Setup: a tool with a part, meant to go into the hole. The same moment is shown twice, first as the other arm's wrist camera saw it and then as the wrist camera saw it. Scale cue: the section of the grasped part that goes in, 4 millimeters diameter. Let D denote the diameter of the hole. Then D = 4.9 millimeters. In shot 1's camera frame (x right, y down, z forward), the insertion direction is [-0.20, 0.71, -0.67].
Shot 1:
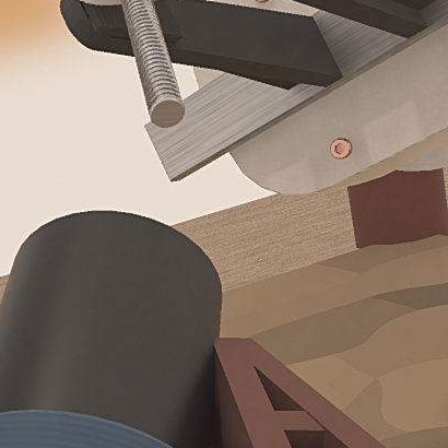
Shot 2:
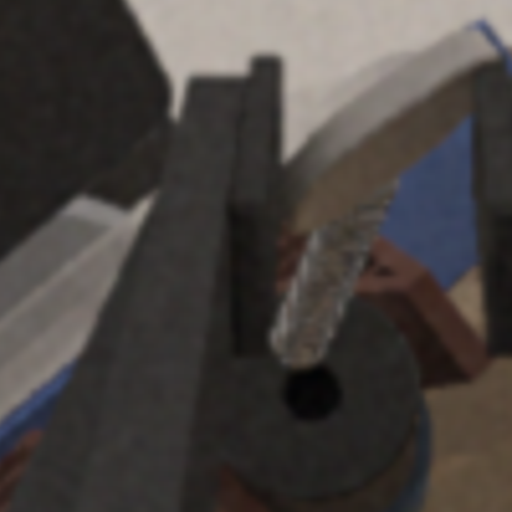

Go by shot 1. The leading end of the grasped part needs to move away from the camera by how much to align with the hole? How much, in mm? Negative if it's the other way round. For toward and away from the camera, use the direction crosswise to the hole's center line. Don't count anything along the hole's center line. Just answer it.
-1.3

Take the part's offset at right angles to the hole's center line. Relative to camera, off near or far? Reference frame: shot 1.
Far

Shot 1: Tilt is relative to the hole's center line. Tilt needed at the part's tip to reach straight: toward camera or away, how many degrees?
Away, 2°

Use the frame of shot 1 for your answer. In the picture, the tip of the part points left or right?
right

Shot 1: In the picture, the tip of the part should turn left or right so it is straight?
left

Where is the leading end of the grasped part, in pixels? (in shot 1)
(167, 113)

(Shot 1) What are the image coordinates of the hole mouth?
(115, 286)

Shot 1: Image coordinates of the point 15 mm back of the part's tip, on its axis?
(148, 42)

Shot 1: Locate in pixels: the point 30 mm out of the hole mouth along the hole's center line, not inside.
(154, 89)

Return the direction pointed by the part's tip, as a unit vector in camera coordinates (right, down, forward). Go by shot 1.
[0.06, 0.71, -0.70]

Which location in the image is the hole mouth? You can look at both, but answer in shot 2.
(312, 392)

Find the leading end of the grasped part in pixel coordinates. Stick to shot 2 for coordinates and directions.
(298, 341)

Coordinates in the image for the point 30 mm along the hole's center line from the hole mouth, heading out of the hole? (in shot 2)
(301, 303)

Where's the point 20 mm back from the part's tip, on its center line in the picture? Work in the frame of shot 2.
(349, 222)

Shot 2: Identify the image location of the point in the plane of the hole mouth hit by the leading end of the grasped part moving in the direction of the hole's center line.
(309, 419)

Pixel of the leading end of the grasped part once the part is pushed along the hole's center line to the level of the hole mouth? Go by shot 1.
(135, 301)
